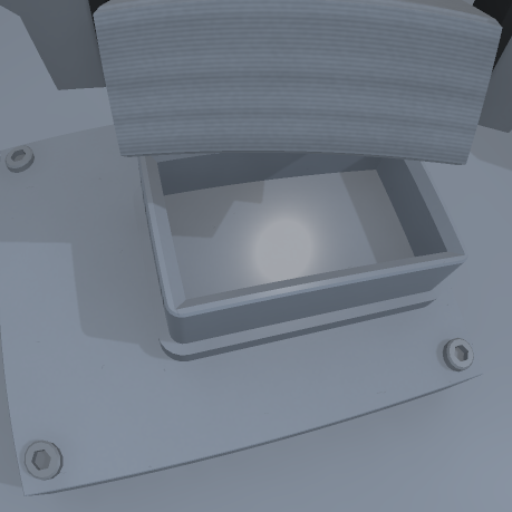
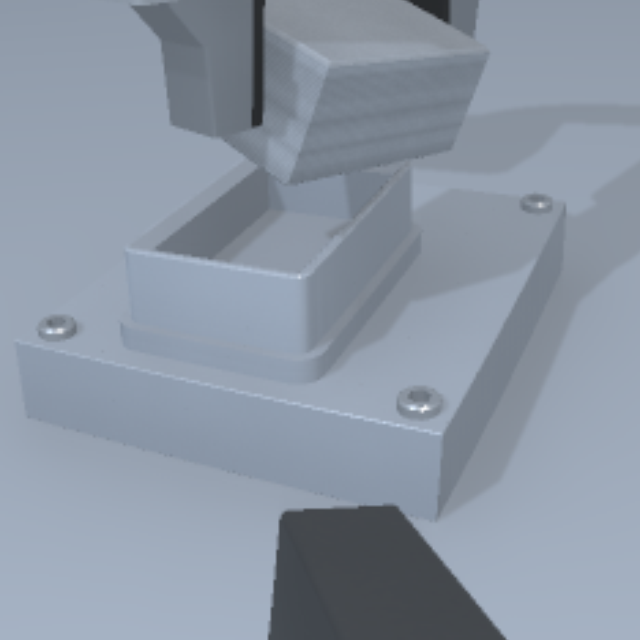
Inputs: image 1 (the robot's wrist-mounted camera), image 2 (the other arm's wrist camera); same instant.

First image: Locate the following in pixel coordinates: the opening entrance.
[310, 196]

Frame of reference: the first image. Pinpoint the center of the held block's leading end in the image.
[293, 115]

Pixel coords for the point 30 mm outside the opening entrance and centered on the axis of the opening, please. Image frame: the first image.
[369, 57]

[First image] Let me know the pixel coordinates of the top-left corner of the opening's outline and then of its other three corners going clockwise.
[156, 155], [397, 133], [452, 246], [185, 294]

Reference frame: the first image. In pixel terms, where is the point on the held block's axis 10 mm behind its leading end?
[295, 54]

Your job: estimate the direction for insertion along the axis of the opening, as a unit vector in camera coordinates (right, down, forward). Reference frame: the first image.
[-0.17, 0.31, 0.94]

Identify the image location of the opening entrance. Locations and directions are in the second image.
[278, 201]

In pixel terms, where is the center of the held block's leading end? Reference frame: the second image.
[321, 132]

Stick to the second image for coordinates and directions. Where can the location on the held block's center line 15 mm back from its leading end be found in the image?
[349, 53]

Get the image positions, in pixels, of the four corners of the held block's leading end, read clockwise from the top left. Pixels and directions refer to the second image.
[183, 111], [349, 89], [444, 152], [285, 186]

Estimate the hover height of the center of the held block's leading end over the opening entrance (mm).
12.4 mm

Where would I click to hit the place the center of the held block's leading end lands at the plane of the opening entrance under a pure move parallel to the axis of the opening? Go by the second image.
[324, 199]

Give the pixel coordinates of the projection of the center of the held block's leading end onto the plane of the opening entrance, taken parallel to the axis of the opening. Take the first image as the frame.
[279, 165]

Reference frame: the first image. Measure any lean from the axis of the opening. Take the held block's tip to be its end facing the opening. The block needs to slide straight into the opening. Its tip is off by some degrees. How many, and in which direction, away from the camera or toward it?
16 degrees, toward the camera.

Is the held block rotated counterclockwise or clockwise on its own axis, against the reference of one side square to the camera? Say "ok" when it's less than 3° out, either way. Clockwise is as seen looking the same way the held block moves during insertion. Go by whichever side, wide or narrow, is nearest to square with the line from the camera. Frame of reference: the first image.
ok

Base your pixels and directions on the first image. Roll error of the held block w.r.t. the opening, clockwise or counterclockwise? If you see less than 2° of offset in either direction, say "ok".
clockwise

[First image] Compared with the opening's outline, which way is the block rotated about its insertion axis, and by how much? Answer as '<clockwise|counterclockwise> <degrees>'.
clockwise 19

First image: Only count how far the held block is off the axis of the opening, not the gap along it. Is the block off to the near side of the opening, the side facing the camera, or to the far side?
far
